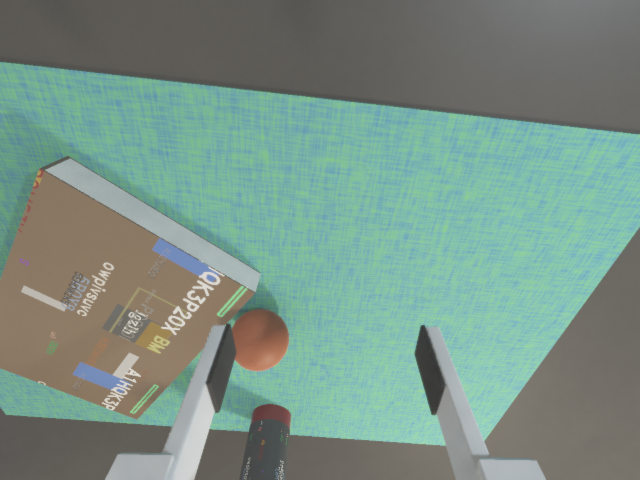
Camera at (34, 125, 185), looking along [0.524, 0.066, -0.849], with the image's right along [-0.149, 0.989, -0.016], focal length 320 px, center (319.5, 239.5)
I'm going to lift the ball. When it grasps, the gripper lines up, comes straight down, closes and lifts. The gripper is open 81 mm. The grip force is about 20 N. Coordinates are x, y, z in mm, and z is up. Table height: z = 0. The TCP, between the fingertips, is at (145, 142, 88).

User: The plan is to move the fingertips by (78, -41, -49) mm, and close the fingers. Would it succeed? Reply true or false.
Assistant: false

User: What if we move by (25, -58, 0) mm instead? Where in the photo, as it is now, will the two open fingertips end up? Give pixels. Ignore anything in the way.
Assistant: (110, 359) and (281, 361)

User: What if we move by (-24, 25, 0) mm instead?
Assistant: (296, 305) and (495, 306)

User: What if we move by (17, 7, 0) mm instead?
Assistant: (247, 364) and (419, 365)

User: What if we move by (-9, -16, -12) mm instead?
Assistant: (204, 300) and (381, 301)
